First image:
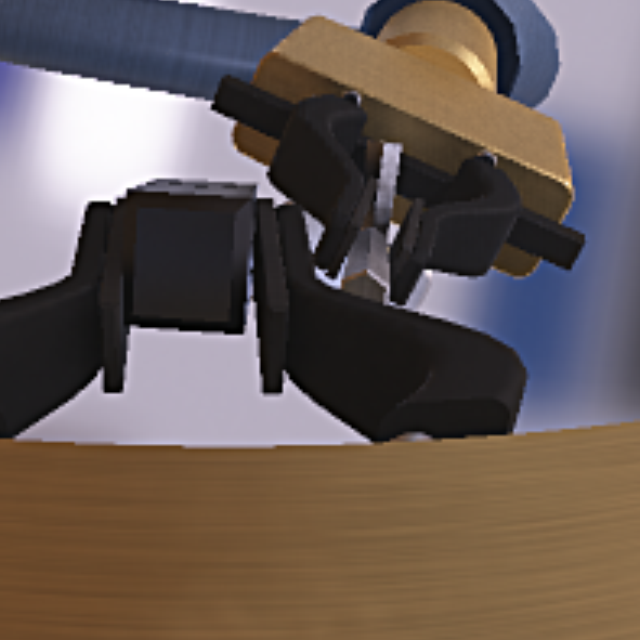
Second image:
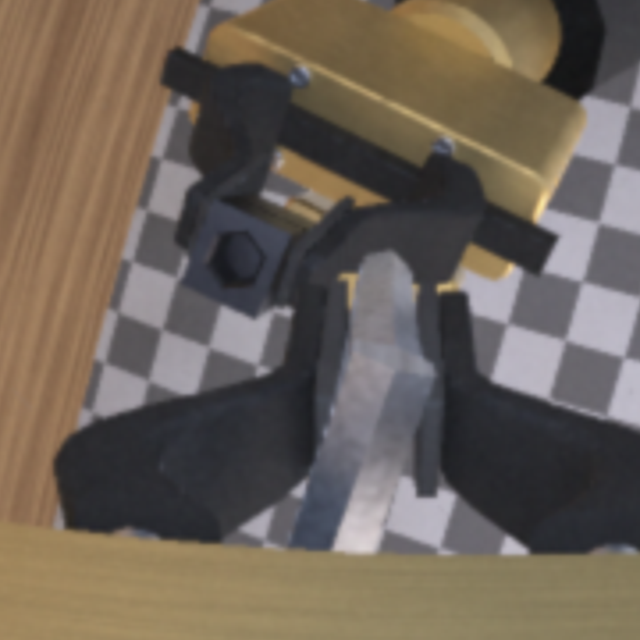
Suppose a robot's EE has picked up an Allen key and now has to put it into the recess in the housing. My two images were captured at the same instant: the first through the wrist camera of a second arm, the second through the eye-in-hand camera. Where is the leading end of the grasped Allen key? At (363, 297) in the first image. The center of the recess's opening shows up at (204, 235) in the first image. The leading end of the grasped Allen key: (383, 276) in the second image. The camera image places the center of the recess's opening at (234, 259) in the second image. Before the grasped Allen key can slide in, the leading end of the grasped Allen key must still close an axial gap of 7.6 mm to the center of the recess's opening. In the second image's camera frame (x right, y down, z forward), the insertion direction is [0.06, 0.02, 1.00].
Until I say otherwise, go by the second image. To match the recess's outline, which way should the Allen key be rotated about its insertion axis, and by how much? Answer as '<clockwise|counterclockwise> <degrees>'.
clockwise 5
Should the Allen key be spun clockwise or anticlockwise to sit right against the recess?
clockwise
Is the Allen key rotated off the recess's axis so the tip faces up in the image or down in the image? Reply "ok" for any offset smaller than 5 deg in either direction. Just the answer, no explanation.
ok
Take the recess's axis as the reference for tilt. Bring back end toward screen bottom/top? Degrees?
Toward screen top, 3°
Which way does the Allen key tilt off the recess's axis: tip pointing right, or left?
left
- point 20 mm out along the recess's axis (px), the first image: (214, 222)
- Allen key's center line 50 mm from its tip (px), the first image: (368, 251)
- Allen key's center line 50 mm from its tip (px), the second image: (380, 362)
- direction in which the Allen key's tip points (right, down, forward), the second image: [-0.04, -0.04, 1.00]
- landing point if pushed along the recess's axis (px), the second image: (388, 270)
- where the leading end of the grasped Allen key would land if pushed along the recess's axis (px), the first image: (368, 306)
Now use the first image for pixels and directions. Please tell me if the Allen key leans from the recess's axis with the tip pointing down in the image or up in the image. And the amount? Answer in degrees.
0 deg
